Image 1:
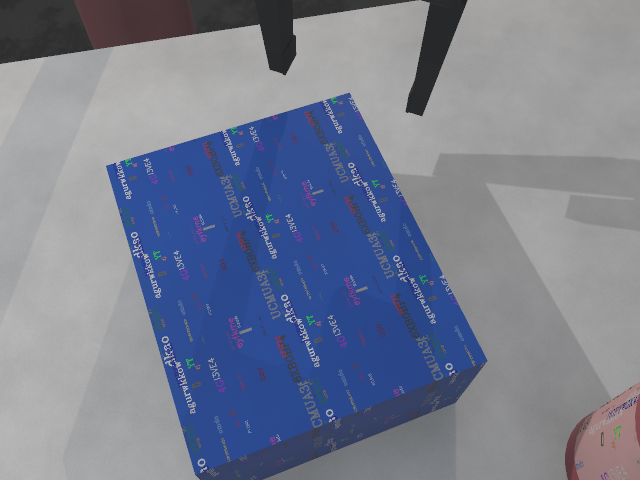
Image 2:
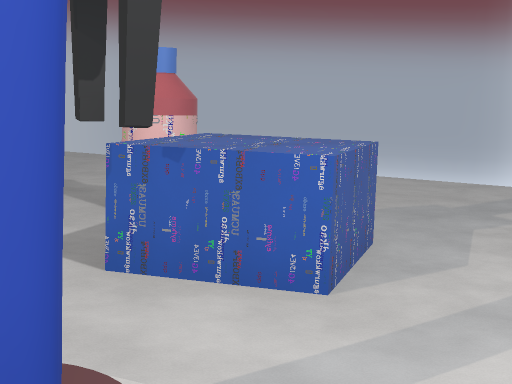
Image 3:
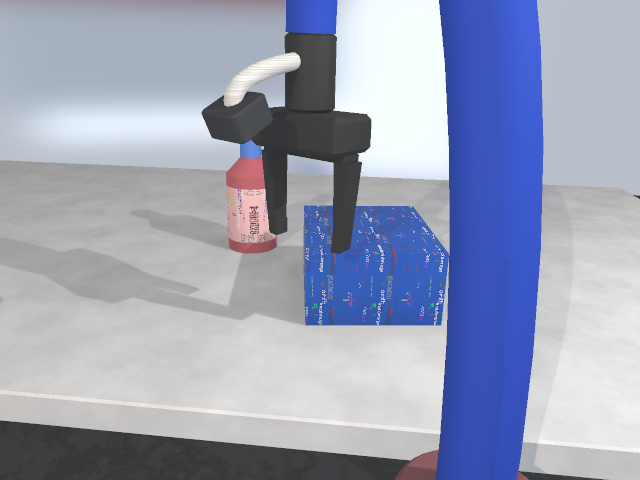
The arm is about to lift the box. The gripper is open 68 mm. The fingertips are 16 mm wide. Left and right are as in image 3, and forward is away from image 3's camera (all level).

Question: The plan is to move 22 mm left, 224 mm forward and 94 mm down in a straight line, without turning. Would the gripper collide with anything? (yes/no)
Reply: yes
